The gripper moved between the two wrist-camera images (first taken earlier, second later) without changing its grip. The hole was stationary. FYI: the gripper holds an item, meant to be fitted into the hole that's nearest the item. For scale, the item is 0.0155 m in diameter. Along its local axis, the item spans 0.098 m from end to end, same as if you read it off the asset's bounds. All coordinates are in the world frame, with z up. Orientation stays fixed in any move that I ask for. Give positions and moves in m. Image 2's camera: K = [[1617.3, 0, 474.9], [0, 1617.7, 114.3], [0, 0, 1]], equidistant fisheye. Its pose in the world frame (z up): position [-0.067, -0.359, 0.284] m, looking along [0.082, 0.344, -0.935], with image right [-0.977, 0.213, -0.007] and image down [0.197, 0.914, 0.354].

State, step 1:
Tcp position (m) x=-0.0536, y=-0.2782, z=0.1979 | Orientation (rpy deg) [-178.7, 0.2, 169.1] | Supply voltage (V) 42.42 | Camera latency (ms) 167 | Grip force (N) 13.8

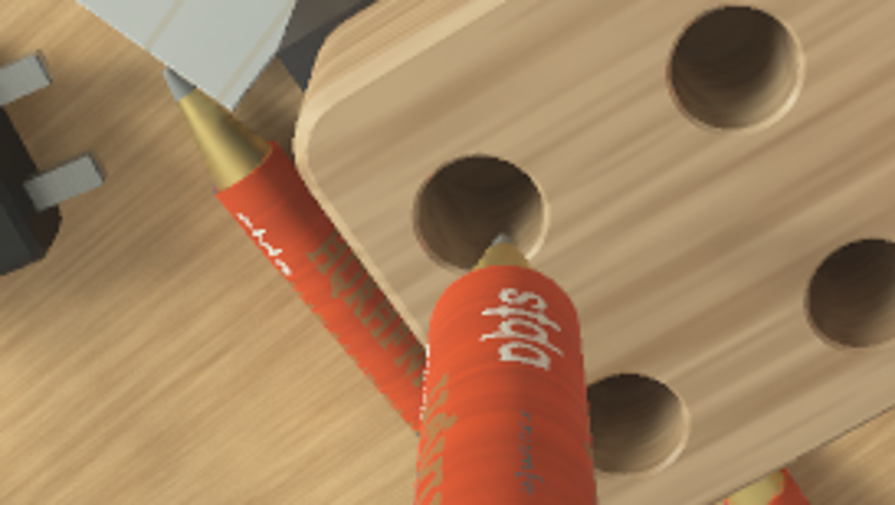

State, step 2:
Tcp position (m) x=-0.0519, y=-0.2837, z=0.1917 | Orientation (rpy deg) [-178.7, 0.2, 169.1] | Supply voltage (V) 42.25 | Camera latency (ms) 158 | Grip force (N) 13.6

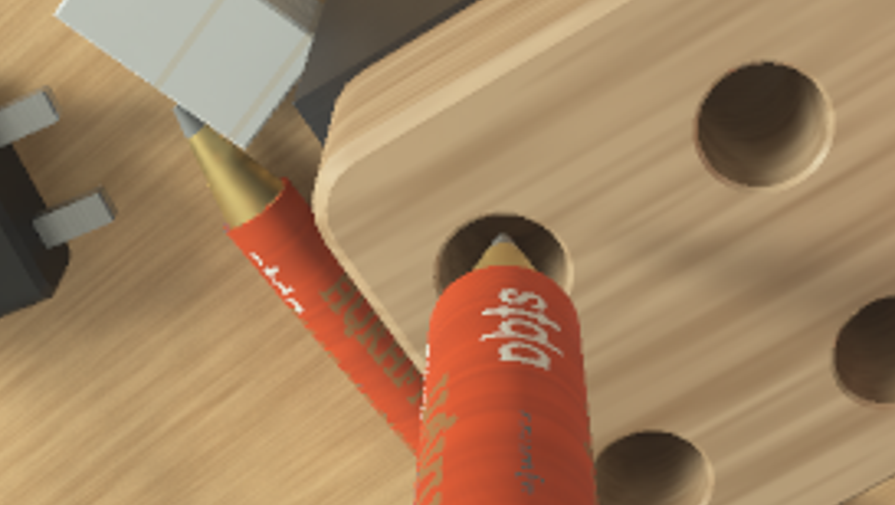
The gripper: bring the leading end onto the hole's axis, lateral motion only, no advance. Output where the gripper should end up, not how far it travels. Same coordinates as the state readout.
x=-0.0502, y=-0.2755, z=0.1917

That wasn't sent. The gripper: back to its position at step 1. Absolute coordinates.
x=-0.0536, y=-0.2782, z=0.1979

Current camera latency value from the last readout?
158 ms
